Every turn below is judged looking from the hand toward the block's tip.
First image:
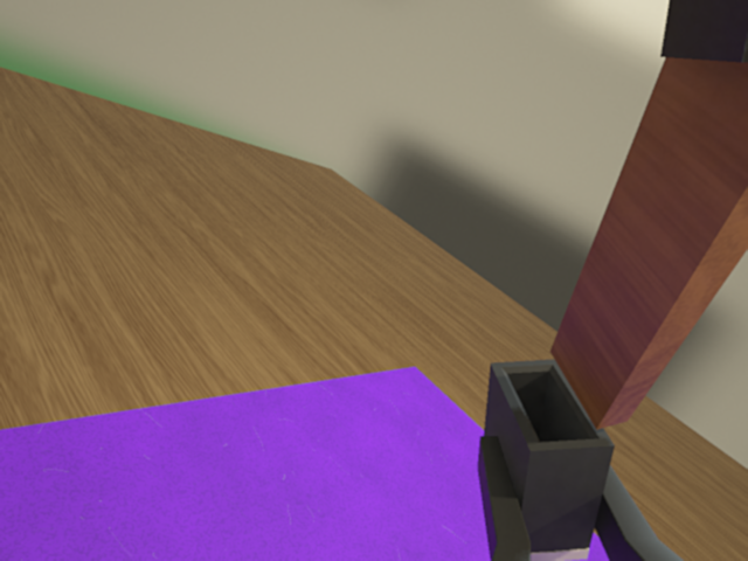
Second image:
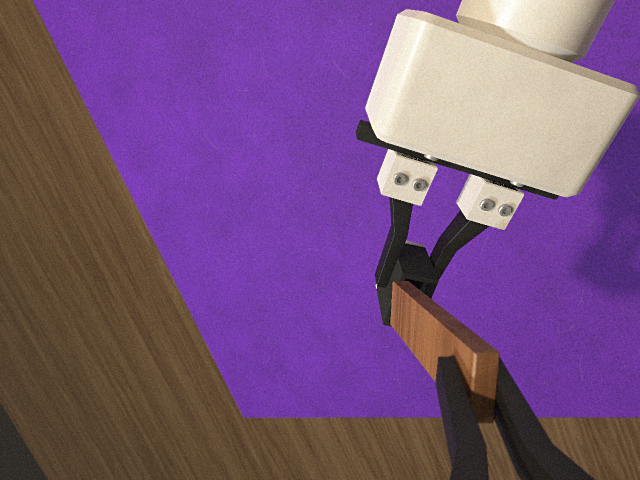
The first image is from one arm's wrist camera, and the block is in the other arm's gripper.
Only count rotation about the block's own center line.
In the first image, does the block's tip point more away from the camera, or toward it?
Away
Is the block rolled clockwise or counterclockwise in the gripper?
Clockwise
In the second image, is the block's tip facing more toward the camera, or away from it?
Away
